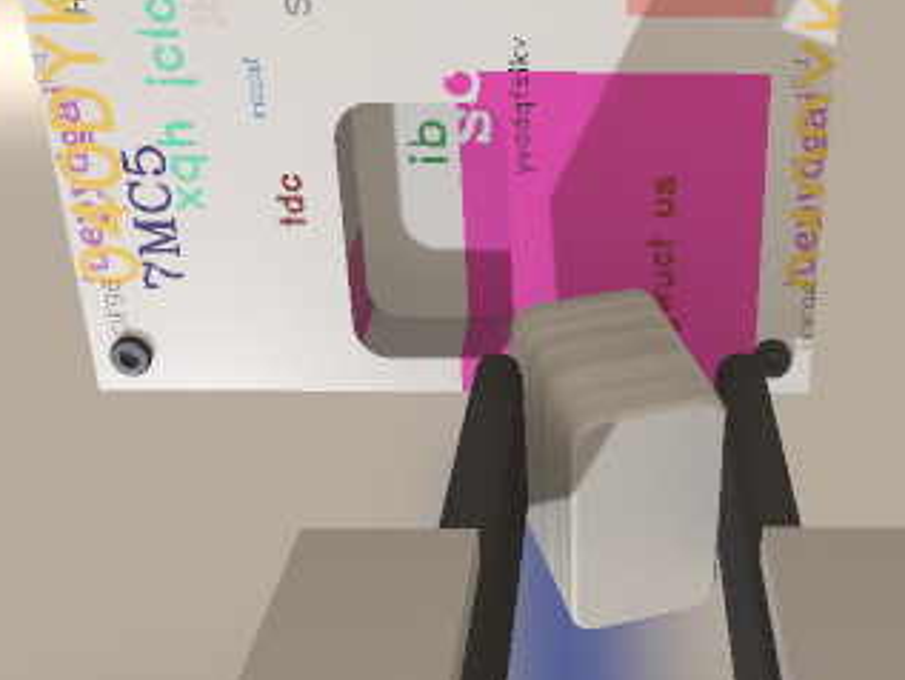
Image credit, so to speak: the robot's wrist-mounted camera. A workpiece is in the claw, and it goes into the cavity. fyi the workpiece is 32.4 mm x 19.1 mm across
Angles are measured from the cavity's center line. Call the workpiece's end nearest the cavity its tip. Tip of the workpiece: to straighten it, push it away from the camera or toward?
Away
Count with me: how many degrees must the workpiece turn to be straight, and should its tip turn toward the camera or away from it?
4.4 degrees, away from the camera.
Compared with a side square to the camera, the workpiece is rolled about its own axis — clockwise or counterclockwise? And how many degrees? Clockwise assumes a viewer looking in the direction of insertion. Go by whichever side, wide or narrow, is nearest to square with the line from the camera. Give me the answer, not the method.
23.5° clockwise
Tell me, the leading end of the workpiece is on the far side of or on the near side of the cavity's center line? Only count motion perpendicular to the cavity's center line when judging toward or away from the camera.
far side
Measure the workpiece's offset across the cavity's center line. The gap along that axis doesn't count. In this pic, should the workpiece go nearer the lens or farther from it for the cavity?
Nearer
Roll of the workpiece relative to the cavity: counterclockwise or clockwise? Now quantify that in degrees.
0.4° counterclockwise
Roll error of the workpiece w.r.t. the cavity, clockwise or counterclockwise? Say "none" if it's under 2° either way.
none
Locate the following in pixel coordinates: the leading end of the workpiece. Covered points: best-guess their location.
(582, 401)
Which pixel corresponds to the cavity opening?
(427, 236)
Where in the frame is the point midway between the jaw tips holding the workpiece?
(620, 441)
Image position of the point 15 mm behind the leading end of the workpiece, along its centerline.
(619, 467)
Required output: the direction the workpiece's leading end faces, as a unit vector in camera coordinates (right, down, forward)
[-0.33, -0.61, 0.72]
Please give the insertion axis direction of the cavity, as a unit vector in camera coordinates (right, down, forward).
[-0.02, -0.54, 0.84]
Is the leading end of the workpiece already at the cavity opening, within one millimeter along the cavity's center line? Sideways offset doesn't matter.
no
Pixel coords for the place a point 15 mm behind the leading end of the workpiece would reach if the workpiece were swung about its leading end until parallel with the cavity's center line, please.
(580, 457)
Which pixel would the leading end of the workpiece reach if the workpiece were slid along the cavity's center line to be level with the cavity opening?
(584, 361)
